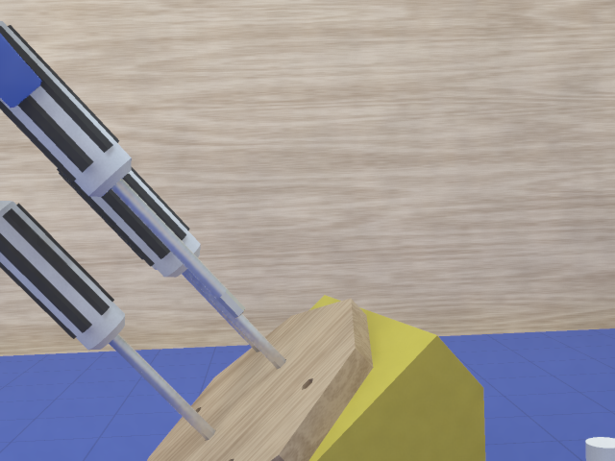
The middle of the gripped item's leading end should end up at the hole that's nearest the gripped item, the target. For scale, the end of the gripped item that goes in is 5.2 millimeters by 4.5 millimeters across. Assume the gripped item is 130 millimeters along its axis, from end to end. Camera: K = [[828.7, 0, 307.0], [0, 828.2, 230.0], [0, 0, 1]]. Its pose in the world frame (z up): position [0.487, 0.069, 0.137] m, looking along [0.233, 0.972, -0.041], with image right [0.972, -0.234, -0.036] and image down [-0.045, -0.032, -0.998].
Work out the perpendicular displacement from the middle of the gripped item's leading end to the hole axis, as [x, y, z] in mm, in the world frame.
[0.0, 1.7, 0.0]
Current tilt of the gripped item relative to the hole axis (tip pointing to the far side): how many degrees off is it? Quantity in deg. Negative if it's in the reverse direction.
-1
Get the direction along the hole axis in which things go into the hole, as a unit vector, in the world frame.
[0.65, 0.03, -0.76]
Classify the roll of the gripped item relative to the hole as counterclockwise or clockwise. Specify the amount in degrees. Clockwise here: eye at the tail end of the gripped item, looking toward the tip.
Unclear from this view: somewhere between 6° clockwise and 27° counterclockwise. A closer look or another angle would help.
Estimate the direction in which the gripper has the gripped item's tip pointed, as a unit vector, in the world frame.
[0.65, 0.00, -0.76]
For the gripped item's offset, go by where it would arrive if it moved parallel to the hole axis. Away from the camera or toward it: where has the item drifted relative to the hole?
Toward it
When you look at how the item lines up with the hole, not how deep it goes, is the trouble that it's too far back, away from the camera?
No
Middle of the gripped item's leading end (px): [240, 313]
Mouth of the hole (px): [307, 384]
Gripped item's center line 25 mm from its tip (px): [192, 263]
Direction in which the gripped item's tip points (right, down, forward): [0.66, 0.73, 0.18]
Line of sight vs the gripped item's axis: 78°
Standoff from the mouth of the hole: 37.2 mm
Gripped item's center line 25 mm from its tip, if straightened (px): [193, 263]
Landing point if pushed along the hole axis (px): [308, 385]
